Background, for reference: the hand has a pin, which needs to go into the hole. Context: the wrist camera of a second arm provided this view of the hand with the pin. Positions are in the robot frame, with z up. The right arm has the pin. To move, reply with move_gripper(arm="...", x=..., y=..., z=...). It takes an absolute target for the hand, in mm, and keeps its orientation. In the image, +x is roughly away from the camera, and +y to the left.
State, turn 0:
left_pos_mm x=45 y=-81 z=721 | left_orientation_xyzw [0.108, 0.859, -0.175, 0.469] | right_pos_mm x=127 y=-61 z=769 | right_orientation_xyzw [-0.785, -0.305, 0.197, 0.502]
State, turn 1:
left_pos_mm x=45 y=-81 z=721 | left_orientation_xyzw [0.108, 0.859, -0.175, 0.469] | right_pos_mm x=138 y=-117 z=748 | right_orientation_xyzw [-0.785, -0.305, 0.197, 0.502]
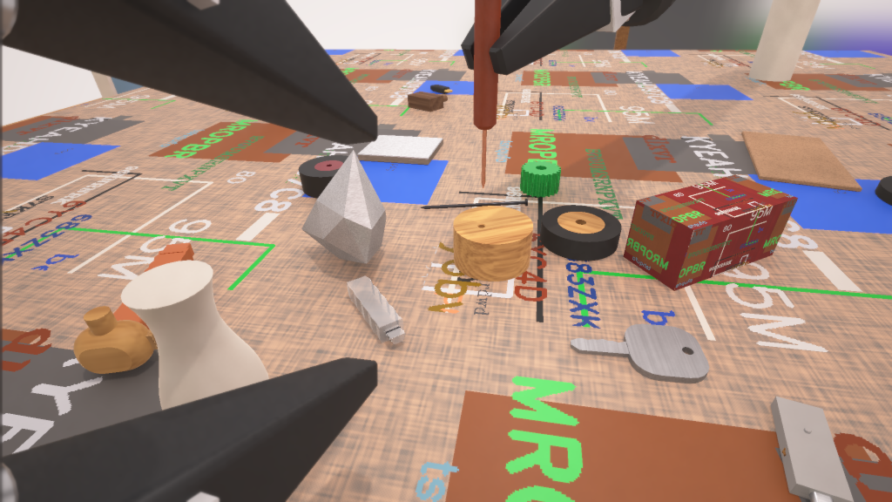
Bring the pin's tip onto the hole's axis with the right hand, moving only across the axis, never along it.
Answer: move_gripper(arm="right", x=138, y=-117, z=748)
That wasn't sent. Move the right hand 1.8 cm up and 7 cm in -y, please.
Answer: move_gripper(arm="right", x=138, y=-187, z=766)
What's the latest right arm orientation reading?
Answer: [-0.785, -0.305, 0.197, 0.502]
